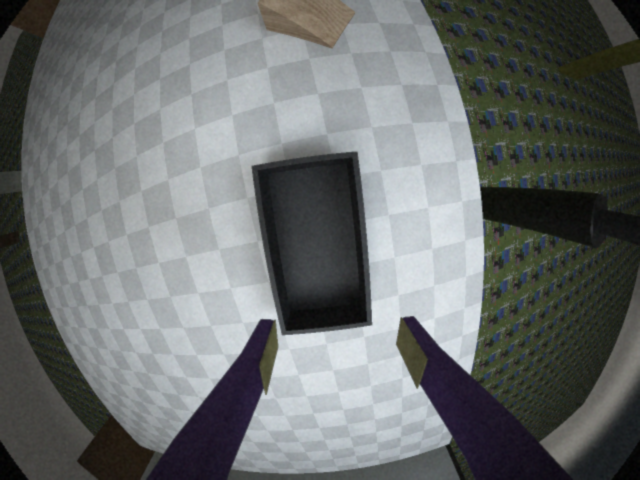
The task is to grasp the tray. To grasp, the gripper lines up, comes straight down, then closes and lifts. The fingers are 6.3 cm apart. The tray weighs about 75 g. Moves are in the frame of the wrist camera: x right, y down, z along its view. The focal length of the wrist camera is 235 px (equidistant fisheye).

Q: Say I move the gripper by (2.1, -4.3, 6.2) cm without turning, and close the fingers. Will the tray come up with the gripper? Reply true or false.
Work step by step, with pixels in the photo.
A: Open fingertips: (319, 246) and (400, 246)
Their height above the table: 2.6 cm
Way in: clear.
The fingers overlap it by 1.2 cm from their tips.
Width at the pads: 0.5 cm
Once gripped, the pads press on it head-on.
Weight: about 75 g
Center of mass: (316, 244), 3.5 cm horizontally from the middle of where it's gripped
The pads can hold that.
Answer: true
